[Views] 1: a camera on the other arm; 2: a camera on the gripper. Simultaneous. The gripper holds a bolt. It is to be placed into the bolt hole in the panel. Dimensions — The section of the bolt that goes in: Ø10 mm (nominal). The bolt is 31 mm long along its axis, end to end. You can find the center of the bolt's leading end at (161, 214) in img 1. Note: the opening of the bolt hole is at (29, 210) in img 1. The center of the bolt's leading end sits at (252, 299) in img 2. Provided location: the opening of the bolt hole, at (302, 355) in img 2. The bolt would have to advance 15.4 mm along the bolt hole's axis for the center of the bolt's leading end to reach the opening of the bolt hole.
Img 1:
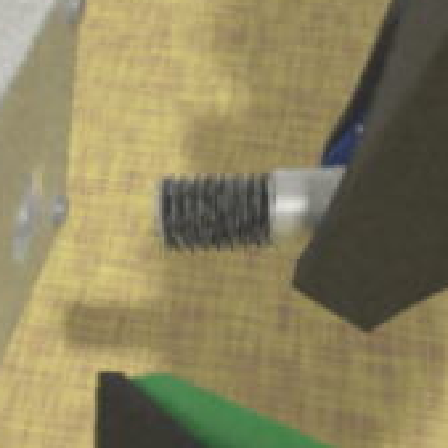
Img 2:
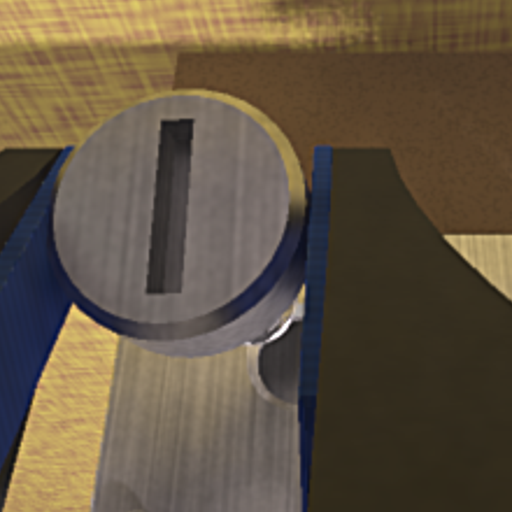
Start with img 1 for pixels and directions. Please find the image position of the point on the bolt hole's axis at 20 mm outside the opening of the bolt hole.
(192, 241)

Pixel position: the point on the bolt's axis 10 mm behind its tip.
(245, 211)

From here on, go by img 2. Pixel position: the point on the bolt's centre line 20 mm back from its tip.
(208, 246)

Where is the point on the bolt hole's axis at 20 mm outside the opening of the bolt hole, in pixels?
(294, 282)

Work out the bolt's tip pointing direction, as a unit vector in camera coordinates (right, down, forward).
[0.09, 0.41, 0.91]

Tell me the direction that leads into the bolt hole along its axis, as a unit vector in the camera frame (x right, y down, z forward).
[0.00, 0.59, 0.81]

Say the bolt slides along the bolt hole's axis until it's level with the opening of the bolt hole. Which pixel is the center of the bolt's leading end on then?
(263, 353)

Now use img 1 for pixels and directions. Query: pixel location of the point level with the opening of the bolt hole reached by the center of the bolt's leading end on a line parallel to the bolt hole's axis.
(38, 192)

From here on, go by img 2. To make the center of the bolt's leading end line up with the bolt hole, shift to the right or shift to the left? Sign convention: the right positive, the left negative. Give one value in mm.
+4.5

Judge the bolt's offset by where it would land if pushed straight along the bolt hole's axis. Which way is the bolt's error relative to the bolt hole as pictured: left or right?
Left

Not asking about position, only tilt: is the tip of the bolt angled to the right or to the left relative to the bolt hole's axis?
Right

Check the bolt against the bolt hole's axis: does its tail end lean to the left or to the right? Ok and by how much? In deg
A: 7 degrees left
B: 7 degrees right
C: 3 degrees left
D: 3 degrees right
A

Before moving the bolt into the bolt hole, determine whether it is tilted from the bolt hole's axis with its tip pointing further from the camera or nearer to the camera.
Further

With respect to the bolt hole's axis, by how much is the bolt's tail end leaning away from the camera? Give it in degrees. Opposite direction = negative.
-11

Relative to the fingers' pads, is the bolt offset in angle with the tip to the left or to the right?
Right
